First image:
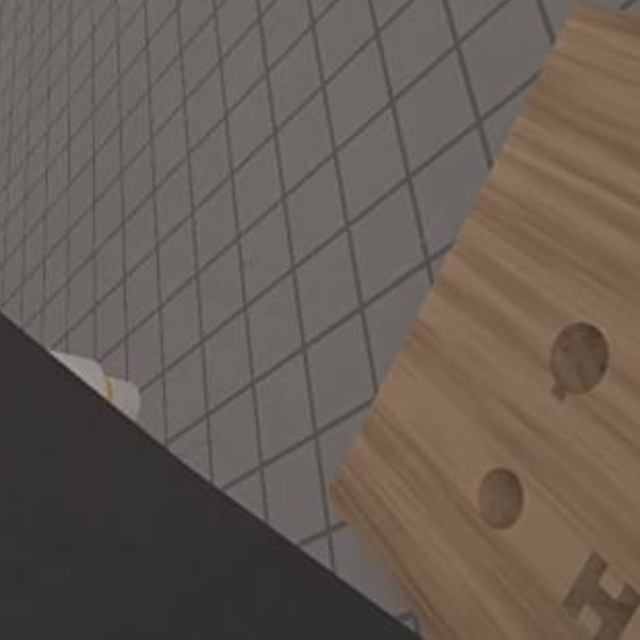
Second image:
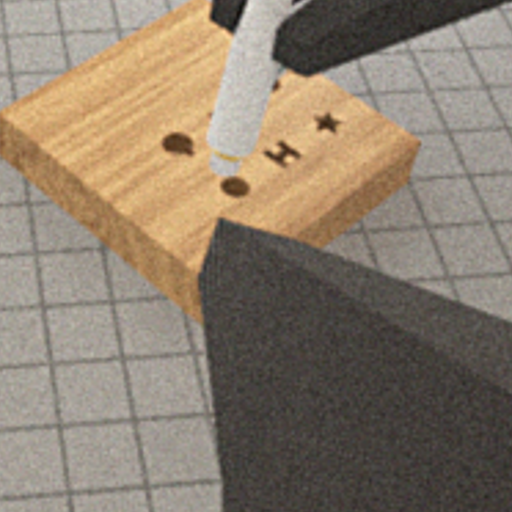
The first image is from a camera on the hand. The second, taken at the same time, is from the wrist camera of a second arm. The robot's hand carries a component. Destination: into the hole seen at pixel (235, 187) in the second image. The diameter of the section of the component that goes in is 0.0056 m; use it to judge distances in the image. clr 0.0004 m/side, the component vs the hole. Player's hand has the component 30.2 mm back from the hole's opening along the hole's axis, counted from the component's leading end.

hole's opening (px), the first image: (500, 498)
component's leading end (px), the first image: (127, 405)
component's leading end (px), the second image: (223, 167)
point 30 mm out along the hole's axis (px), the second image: (256, 82)
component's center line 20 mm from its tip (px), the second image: (248, 78)
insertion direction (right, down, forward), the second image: [-0.02, 0.68, 0.73]
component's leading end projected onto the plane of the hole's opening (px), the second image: (204, 271)
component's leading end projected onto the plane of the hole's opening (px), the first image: (350, 466)
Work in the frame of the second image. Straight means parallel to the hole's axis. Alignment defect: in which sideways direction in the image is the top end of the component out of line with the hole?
Right
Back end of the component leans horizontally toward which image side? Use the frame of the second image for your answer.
Right
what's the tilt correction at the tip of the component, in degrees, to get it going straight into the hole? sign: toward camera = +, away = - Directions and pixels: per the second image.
-8°
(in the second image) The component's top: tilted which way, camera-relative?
Away from the camera.
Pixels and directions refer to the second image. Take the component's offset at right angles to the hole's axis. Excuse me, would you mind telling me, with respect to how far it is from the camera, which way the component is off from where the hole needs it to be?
Too near the camera
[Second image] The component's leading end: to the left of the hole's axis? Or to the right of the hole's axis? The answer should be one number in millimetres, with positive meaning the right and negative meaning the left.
-2.9
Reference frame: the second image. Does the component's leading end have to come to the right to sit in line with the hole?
yes
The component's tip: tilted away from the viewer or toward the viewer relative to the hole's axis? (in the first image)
away
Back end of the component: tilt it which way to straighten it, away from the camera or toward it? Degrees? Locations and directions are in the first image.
Away from the camera, 9°
